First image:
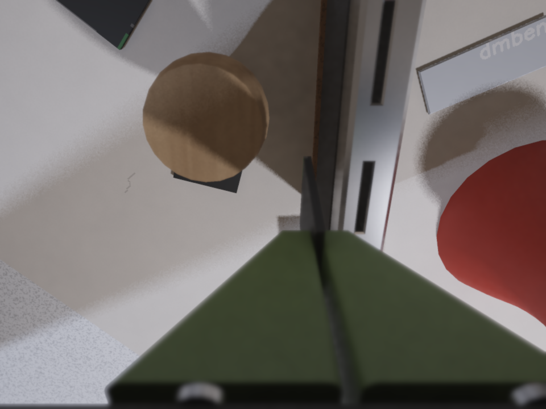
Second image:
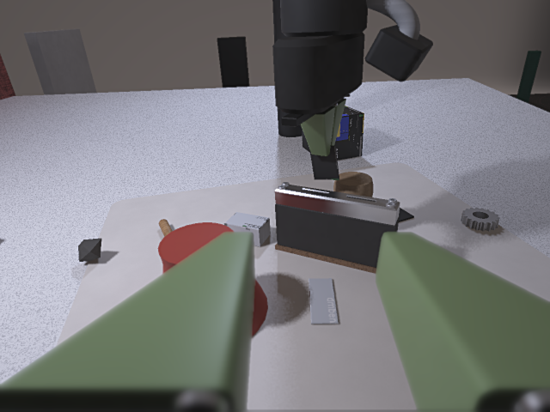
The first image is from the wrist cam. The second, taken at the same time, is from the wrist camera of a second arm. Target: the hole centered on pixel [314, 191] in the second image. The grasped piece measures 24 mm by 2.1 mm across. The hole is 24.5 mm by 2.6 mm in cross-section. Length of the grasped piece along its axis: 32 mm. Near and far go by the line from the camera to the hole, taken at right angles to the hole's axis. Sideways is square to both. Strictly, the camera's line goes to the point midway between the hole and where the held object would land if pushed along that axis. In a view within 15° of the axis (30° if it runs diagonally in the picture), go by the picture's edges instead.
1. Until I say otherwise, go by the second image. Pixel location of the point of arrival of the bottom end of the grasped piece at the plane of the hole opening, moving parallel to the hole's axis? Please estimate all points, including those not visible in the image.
[326, 183]
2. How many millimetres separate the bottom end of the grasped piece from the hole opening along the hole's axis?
4.0 mm
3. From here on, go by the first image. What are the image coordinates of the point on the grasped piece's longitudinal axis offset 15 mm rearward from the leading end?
[309, 224]
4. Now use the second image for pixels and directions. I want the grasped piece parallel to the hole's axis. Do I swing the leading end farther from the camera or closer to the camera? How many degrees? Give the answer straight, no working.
farther, 3°
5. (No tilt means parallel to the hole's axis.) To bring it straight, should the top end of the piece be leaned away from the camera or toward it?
Lean it 3 degrees toward the camera.
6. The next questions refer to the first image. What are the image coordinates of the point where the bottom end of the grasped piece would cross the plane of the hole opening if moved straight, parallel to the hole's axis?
[303, 186]
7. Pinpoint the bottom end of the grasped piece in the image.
[304, 191]
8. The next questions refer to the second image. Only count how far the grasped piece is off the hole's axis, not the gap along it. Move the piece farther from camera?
No
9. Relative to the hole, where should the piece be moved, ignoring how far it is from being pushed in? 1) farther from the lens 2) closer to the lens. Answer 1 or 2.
2
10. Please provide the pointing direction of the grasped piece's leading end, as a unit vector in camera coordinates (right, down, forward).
[0.19, 0.90, 0.40]
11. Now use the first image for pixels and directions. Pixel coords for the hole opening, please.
[364, 199]
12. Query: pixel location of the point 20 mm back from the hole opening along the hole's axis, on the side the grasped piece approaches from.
[381, 234]
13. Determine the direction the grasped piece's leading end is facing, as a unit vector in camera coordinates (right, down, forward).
[-0.01, -0.59, 0.80]
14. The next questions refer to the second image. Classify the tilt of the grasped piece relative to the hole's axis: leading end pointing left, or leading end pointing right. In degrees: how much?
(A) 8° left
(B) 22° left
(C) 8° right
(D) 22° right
C
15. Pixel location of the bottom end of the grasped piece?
[326, 179]
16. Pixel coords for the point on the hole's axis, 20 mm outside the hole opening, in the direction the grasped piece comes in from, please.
[314, 170]
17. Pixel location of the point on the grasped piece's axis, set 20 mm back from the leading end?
[323, 159]
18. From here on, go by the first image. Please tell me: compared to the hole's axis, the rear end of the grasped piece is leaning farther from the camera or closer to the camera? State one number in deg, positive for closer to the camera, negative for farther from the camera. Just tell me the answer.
-8
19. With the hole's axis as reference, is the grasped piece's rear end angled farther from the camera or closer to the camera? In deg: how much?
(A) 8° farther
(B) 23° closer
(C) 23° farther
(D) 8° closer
A
